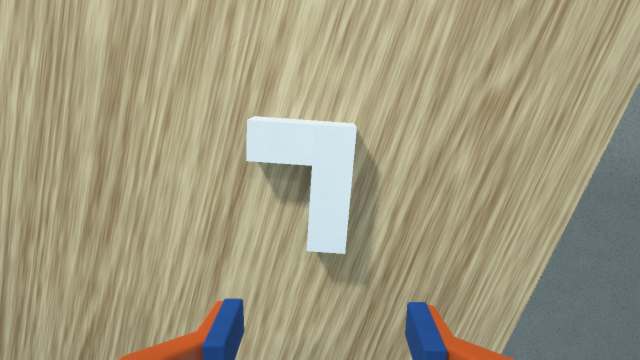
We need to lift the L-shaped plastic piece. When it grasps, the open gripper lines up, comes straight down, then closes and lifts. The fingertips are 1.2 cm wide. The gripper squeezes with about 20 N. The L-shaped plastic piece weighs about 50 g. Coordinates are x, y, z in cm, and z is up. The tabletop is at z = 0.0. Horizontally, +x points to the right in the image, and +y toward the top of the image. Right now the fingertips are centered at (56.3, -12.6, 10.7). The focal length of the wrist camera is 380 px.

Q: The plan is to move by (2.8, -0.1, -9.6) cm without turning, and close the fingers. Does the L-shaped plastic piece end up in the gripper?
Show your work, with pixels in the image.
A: Open fingertips: (322, 223) and (419, 224)
Their height above the table: 1.1 cm
Way in: a finger hits the L-shaped plastic piece at (320, 239).
Answer: No

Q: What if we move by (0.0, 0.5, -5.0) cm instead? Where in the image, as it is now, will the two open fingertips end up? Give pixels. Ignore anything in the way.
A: (264, 246) and (386, 248)

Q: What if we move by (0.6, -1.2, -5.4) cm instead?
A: (278, 273) and (394, 275)

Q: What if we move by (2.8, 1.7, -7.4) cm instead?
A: (322, 208) and (432, 209)
